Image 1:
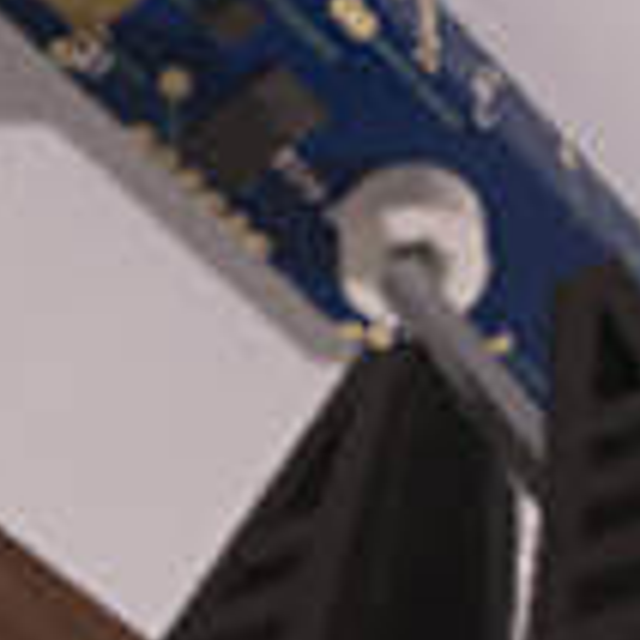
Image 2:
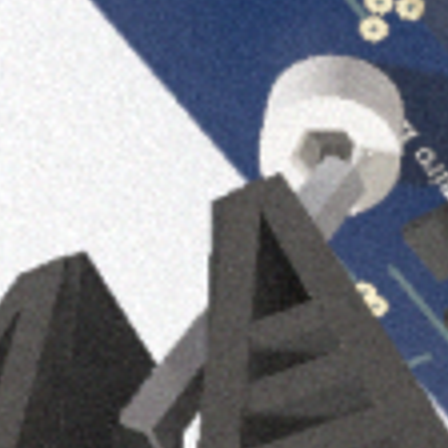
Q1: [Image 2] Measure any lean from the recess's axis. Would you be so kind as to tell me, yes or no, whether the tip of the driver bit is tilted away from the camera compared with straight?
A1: No
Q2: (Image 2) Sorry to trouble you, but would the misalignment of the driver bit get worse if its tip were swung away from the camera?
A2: No
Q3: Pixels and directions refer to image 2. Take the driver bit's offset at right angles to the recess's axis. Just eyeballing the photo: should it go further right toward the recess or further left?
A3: It should go further left.
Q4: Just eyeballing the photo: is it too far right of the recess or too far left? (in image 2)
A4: It's too far right.
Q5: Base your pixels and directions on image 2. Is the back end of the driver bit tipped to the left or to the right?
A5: left
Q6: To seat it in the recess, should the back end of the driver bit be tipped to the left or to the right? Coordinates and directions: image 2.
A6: right
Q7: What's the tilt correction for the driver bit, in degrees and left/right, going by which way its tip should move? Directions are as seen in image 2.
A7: 20° left
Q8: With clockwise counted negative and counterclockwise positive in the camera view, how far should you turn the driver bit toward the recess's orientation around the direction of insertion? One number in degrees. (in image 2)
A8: +12°
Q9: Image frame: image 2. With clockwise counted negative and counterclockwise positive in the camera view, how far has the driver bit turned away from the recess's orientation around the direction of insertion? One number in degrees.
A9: -12°
